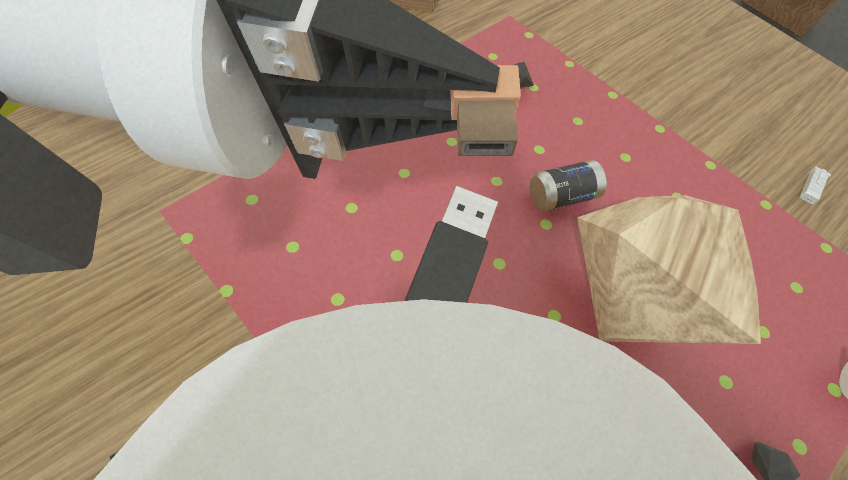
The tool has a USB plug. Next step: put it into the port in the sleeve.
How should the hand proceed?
Tilt the USB plug's rear end 21° right and 4° away from the camera, pivoting on its tip. Turn it 5° counterclockwise, as seen from its rear end. Shift the USB plug 4 mm right and 1 mm toward the camera. Then slide it straight in.
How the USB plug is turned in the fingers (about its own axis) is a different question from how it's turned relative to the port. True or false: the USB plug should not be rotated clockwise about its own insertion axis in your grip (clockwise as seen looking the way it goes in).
True
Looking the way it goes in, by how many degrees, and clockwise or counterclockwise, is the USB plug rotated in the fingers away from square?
It's rotated 6° clockwise away from square.
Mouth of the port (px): (487, 148)
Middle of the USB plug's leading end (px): (475, 196)
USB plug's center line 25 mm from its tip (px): (443, 279)
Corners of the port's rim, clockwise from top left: (464, 143), (511, 143), (508, 153), (463, 153)
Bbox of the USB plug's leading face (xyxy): [453, 184, 498, 208]
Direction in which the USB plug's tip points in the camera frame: [0.36, -0.86, 0.36]
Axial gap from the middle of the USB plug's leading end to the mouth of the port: 14 mm
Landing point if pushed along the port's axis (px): (473, 152)
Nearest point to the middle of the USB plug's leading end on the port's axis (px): (489, 193)
